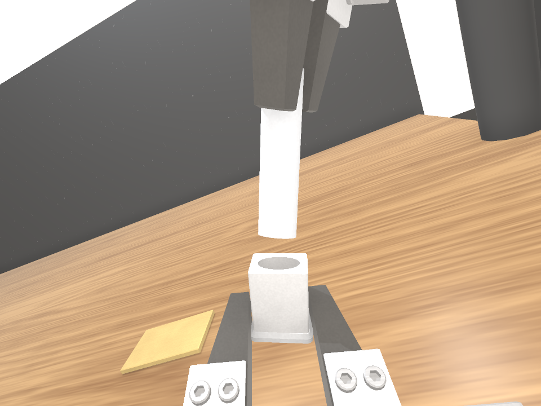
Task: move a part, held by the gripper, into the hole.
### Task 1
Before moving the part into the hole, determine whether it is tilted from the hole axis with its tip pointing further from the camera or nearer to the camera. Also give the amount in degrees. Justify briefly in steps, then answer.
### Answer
If it were straight, the part would be seen about 64° from end-on
It's seen about 73° from end-on
Its back end leans 73 - 64 = 9° further from the camera, so its tip points nearer to the camera
So: nearer, 9°
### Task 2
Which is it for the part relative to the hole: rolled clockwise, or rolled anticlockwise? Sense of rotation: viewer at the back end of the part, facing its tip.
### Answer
clockwise
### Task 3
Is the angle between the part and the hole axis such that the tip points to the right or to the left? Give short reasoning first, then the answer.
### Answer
Tip at (276, 235)
30 mm back along its center line: (280, 146)
If it were straight, that would be at (272, 147)
The difference has a component of 8.3 px to the right
At about 3.17 px/mm, that's 8.3 / 3.17 = 2.6 mm
Its back end leans asin(2.6 / 30) = 5° that way, so its tip points to the left
So: left
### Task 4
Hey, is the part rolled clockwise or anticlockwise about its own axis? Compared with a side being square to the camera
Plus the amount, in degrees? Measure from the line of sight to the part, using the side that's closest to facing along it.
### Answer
clockwise, 9°
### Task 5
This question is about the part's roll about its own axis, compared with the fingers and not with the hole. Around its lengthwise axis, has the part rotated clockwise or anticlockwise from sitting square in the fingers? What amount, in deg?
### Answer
anticlockwise, 21°
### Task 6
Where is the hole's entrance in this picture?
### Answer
(278, 262)
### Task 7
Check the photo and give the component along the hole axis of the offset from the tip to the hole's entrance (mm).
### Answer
11.0 mm
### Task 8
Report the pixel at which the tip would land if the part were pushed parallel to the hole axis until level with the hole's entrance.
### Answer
(278, 263)
